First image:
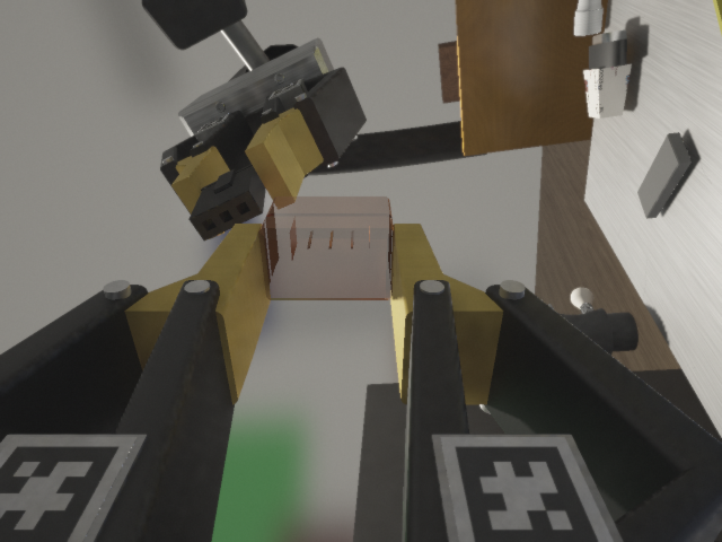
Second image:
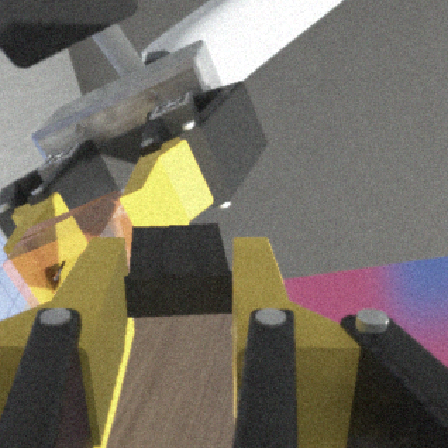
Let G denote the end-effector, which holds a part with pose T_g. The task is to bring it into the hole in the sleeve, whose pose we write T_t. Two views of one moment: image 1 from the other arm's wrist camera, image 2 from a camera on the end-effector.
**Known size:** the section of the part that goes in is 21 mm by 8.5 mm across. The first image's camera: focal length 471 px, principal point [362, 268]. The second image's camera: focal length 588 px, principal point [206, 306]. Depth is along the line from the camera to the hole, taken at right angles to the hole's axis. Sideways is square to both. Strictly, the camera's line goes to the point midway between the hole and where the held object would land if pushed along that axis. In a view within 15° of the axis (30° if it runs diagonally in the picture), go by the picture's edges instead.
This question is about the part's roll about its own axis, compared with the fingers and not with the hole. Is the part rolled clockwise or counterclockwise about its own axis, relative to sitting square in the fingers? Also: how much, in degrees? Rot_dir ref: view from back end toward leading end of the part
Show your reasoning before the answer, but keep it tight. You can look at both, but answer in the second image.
Across its leading end, its midline runs from [133, 241] to [217, 238]
Square in the fingers, that would run from [133, 242] to [217, 238]
So it's rolled about 0°
=> 0°
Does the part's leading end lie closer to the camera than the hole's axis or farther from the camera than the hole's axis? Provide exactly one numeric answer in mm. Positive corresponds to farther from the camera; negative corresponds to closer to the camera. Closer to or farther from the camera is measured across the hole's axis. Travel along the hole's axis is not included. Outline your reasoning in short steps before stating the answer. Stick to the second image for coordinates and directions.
The second image: leading end at [176, 240], hole at [71, 274]
The first image: leading end at [225, 216], hole at [332, 230]
Let g be the gap along the axis, d the offset away from the second image's camera, and s the offset to the right in the second image
s ≈ 22.2 mm
In the second image it looks -19.0 mm out along the axis: 0.55 g + 0.83 d - 0.1 s = -19.0
In the first image it looks -0.4 mm out along the axis: 0.42 g - 0.52 d - 0.74 s = -0.4
Solving: g = 7.2 mm, d = -25.0 mm
=> -25.0
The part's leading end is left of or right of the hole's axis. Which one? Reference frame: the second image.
right
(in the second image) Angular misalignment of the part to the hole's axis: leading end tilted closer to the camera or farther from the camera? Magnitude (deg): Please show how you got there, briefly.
Leading end at [176, 240]
20 mm back along its center line: [178, 276]
If it were straight, that would be at [167, 280]
The difference has a component of 7.4 px closer to the camera
At about 3.93 px/mm, that's 7.4 / 3.93 = 1.9 mm
Its back end leans asin(1.9 / 20) = 5° that way, so its leading end points farther from the camera
=> farther, 5°
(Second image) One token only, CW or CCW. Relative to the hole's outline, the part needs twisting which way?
CCW
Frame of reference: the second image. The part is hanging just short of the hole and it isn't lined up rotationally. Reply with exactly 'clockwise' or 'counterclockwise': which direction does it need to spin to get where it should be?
counterclockwise
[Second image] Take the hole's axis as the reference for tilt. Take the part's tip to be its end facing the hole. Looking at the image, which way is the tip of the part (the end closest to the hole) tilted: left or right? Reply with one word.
left
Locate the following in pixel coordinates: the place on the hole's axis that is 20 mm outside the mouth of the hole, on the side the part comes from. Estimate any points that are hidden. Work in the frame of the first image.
[335, 205]
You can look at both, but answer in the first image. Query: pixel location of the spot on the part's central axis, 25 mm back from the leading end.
[233, 189]
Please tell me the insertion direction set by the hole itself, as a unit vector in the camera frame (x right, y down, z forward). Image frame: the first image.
[0.00, 0.49, -0.87]
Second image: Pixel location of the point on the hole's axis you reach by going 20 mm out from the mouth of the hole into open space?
[52, 314]
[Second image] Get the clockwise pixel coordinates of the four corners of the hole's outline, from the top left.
[29, 274], [97, 246], [114, 275], [47, 300]
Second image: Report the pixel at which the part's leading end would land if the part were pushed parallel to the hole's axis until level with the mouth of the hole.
[178, 227]
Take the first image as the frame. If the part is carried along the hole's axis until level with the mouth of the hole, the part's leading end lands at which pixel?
[219, 226]
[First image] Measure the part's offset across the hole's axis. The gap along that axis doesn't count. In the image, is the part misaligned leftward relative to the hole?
Yes
